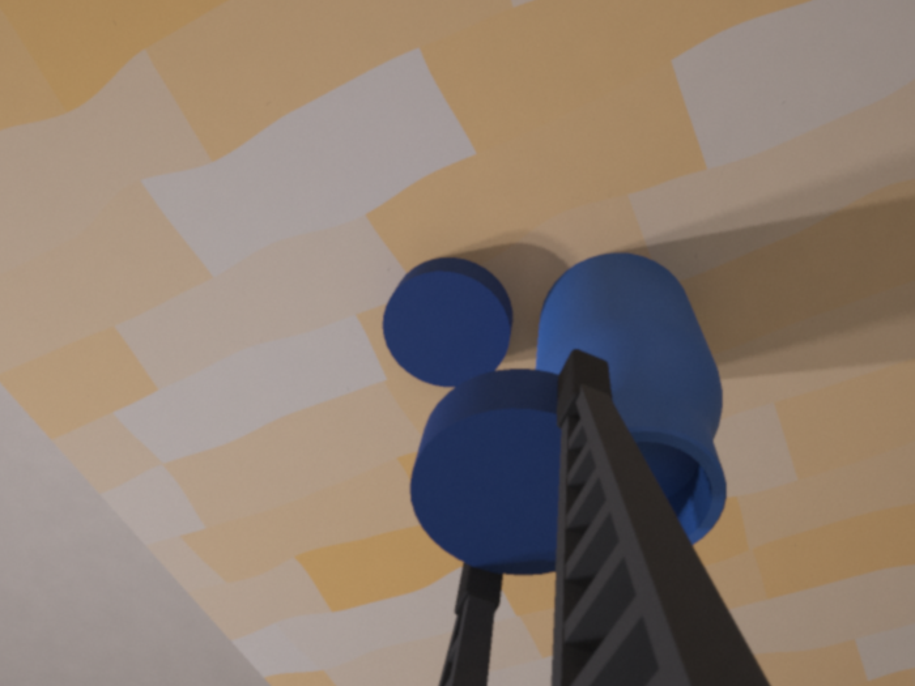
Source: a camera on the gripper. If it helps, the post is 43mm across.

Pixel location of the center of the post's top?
(641, 499)
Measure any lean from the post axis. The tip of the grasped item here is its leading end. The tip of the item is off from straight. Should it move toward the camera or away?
away
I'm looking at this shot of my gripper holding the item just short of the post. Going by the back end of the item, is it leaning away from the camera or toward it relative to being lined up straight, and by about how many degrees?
Away from the camera, 3°
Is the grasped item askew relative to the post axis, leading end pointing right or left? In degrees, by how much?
left, 1°
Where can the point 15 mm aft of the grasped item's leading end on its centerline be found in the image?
(519, 495)
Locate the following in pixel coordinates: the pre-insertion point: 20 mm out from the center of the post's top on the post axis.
(650, 556)
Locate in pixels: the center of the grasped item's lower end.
(522, 453)
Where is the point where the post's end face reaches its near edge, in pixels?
(642, 431)
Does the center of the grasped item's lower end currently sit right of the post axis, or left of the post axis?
left
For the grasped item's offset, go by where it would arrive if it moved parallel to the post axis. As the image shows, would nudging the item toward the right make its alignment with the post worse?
No
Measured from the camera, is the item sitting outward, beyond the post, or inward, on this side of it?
Inward
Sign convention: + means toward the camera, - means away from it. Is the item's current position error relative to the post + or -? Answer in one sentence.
The error is +.
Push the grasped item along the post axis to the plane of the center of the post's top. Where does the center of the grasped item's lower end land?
(522, 445)
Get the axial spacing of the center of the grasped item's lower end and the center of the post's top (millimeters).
3.4 mm
